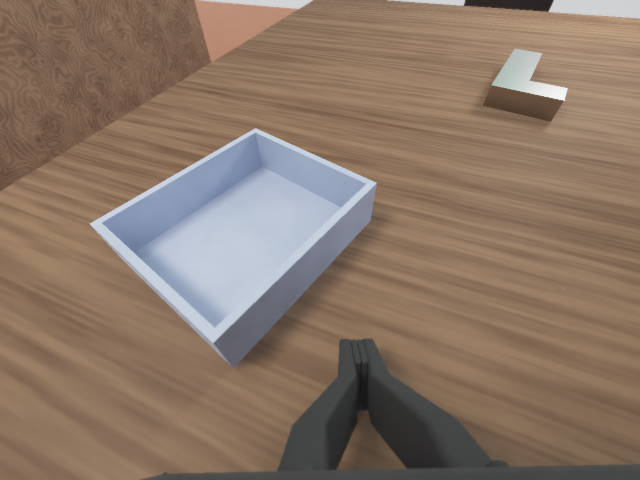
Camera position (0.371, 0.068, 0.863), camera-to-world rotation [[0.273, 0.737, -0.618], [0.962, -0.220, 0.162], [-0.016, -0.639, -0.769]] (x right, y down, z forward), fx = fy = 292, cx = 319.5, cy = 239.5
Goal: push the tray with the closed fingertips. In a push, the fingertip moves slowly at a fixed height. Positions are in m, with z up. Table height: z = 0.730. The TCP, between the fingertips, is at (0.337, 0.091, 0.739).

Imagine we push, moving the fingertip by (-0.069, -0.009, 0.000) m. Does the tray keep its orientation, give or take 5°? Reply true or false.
false

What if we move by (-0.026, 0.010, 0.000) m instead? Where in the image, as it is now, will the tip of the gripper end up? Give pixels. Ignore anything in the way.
(356, 299)

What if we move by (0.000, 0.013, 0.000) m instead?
(385, 352)

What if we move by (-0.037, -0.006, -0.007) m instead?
(318, 296)

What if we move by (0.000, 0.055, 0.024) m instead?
(499, 298)

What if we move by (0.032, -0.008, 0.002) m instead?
(368, 460)
